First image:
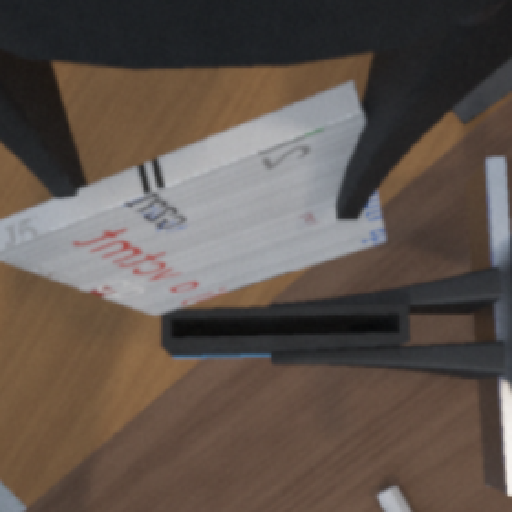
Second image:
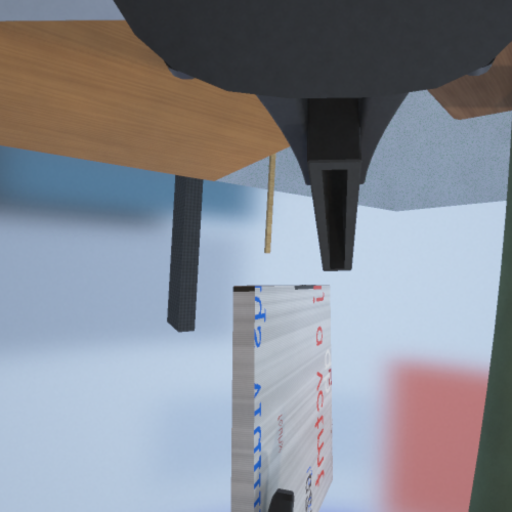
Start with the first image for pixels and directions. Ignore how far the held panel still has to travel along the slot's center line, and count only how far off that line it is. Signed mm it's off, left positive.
7.1 mm

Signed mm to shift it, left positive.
-7.1 mm

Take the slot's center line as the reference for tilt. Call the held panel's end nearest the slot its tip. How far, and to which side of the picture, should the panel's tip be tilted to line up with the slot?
17° to the left

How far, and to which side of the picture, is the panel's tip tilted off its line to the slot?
17° to the right

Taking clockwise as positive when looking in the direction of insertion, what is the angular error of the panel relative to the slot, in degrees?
-13°

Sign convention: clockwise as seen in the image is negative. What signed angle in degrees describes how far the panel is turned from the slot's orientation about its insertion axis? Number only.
13

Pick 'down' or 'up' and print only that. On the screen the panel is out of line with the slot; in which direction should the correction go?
down

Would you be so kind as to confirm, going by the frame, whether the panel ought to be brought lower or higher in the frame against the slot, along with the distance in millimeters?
Lower, 12.6 mm

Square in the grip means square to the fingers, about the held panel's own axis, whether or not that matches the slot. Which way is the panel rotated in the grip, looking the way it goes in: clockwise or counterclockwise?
counterclockwise
